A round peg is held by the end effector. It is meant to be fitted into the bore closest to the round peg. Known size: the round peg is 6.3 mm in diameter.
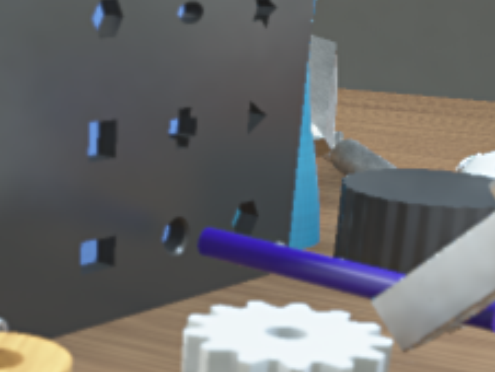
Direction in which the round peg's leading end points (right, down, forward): [-0.67, -0.28, 0.69]
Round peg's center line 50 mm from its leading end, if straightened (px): (413,293)
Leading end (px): (206,241)
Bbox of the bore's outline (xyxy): [165, 219, 187, 252]
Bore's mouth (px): (176,236)
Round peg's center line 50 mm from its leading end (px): (413,294)
